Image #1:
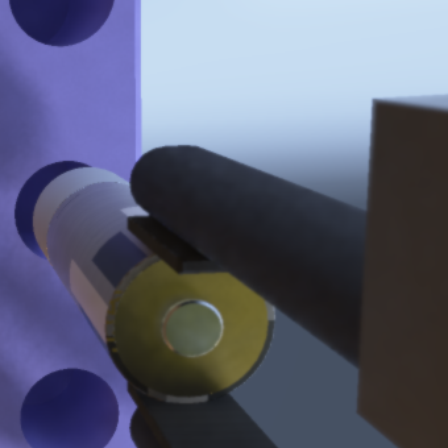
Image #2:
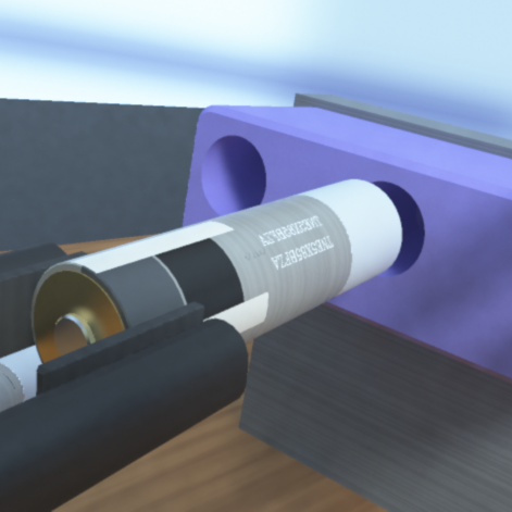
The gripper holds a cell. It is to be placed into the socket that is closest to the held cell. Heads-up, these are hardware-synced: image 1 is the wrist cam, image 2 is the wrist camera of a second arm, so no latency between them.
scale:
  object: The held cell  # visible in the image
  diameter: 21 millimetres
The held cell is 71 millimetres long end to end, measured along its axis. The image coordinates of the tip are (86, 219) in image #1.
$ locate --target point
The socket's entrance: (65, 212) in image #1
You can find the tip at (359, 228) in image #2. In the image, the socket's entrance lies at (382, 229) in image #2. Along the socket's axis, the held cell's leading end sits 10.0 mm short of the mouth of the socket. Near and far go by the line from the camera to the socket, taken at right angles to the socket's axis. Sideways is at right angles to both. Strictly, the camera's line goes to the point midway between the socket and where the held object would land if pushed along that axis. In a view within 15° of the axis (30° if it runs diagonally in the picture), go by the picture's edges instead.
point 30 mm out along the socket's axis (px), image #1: (109, 238)
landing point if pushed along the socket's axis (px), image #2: (383, 222)
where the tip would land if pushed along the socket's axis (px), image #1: (73, 211)
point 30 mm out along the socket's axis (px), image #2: (300, 248)
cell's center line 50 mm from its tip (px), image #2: (187, 296)

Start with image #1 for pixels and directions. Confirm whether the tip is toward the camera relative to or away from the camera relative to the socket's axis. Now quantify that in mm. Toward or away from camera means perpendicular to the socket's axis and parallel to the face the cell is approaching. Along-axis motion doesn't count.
away, 1.2 mm

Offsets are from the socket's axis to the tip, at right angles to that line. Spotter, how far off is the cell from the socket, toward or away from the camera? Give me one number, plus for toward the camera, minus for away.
-1.2 mm

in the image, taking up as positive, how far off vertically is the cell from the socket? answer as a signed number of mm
+0.8 mm

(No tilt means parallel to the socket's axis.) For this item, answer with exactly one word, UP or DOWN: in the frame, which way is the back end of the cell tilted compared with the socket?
DOWN

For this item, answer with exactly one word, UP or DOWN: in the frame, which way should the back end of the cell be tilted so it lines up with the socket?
UP

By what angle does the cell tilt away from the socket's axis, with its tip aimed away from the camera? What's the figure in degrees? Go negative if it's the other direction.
+3.5
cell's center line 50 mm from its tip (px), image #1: (150, 285)
